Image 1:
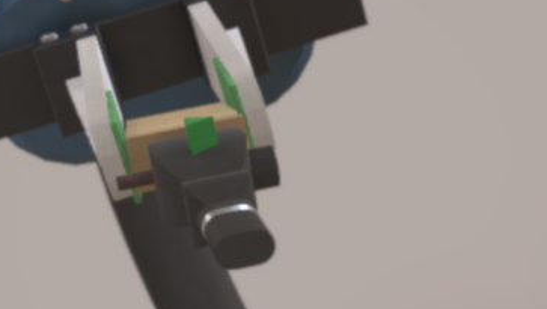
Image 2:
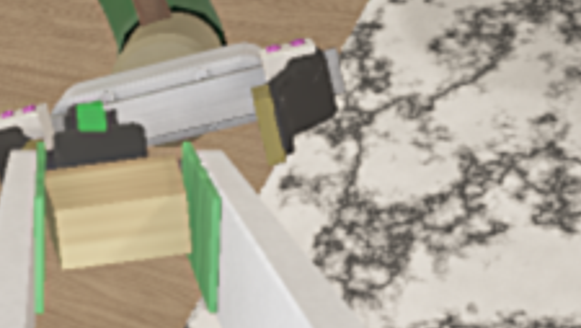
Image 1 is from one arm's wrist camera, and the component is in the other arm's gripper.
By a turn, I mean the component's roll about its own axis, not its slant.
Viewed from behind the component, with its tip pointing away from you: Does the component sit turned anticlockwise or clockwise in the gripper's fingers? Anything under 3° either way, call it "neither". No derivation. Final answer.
anticlockwise

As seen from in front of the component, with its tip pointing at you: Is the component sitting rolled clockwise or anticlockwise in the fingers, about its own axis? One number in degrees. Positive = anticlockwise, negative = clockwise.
-7

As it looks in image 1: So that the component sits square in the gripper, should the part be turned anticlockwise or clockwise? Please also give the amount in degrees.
anticlockwise, 7°

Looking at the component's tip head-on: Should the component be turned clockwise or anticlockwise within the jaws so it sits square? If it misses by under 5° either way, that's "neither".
anticlockwise
